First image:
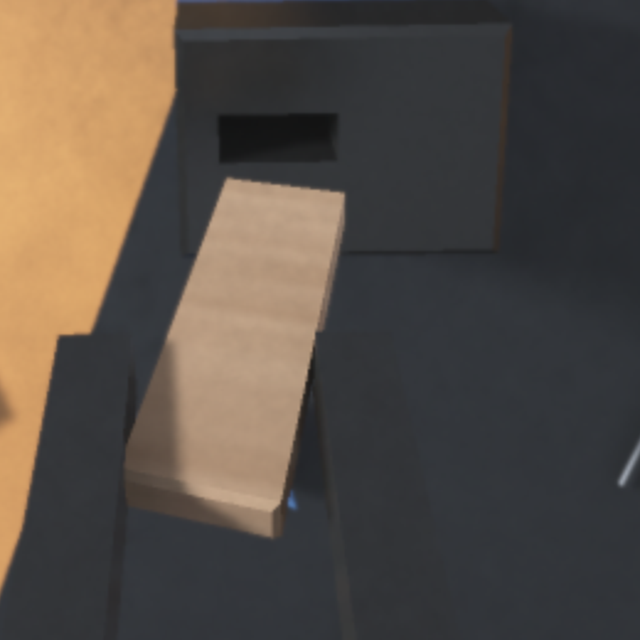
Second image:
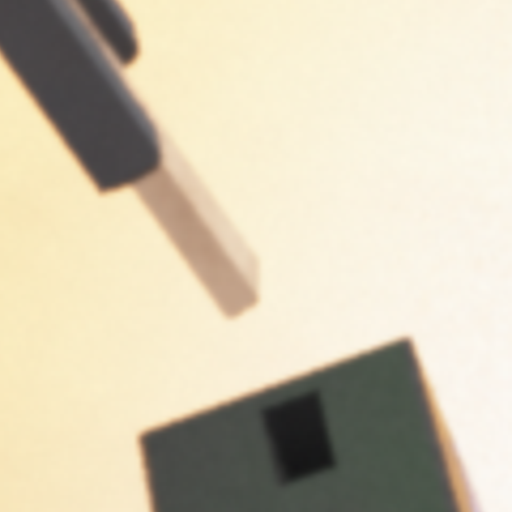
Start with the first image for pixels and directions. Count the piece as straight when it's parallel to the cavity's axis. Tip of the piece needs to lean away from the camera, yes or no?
Yes
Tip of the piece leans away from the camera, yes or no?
No
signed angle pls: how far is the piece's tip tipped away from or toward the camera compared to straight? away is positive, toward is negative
-12°
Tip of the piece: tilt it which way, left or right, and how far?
16° to the left
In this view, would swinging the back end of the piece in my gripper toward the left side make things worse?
Yes
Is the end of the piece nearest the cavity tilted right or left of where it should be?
right
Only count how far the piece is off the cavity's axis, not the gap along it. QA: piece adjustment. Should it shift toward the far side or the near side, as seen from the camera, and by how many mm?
Far side, 1.0 mm
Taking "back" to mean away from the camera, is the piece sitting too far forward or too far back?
too far forward
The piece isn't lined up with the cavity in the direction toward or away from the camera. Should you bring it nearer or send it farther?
Farther
